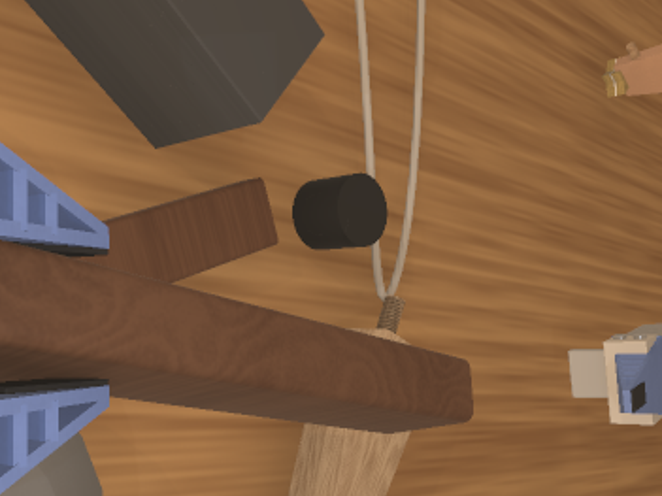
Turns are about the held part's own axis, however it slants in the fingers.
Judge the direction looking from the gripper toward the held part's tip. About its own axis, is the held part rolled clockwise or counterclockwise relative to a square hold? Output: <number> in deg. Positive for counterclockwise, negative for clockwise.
12
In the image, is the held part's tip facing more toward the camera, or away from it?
Away
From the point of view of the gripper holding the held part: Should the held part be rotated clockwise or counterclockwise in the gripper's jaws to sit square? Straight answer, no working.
Clockwise
